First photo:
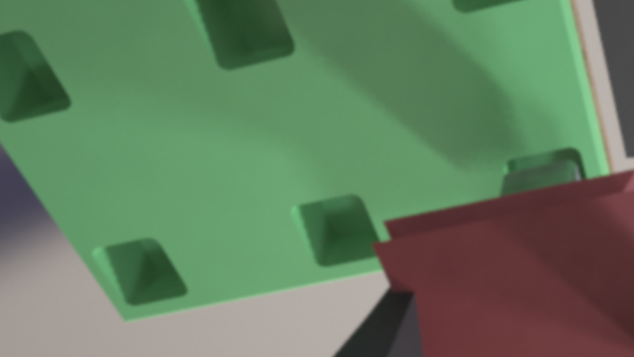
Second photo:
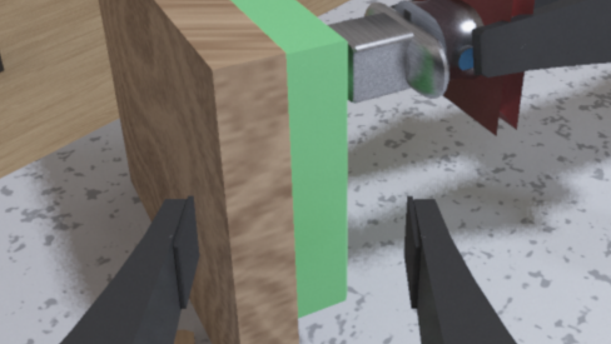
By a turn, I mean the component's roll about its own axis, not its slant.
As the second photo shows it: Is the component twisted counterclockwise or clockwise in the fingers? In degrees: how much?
Clockwise, 13°
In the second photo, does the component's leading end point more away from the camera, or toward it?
Toward
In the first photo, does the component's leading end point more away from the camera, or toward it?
Away
